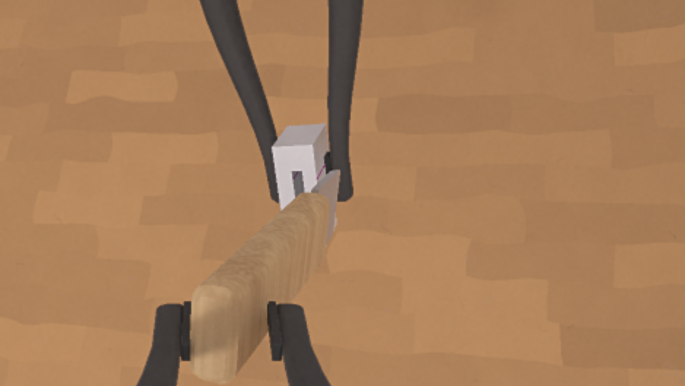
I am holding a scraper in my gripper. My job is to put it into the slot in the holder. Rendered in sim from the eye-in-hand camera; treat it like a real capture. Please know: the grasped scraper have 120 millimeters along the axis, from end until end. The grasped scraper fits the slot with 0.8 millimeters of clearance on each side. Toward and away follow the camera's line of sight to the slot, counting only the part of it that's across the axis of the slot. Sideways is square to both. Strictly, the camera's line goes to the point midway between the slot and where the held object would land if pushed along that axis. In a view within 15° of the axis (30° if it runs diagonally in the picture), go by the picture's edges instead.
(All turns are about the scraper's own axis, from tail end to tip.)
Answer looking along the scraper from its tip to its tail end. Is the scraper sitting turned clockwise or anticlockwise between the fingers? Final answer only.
anticlockwise
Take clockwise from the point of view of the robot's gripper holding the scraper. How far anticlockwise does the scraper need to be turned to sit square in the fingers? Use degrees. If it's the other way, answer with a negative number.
3.2
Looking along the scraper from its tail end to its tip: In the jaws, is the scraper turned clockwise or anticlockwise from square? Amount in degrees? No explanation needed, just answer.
3.2° clockwise
